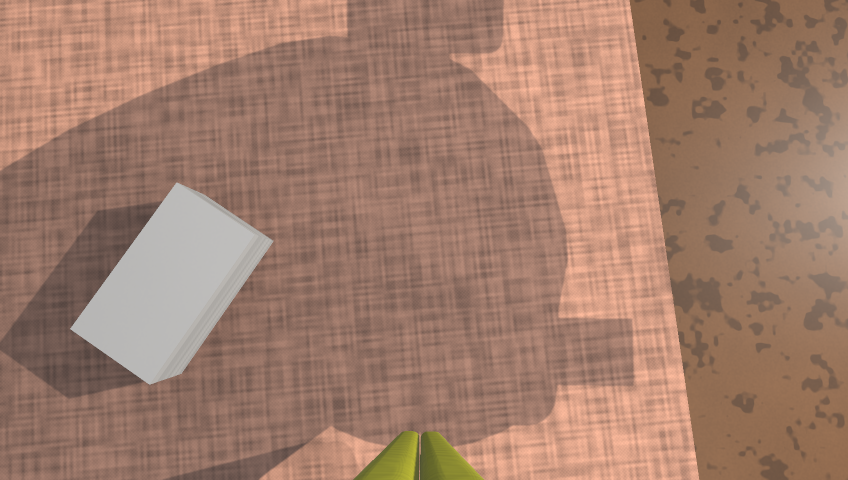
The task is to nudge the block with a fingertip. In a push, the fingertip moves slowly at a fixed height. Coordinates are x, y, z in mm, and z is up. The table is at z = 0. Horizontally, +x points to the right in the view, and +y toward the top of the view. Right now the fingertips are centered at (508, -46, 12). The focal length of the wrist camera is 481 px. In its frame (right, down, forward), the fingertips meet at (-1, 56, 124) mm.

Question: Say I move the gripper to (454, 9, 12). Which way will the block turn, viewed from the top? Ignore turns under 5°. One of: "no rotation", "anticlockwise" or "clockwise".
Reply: anticlockwise

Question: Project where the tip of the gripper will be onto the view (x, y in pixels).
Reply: (223, 247)
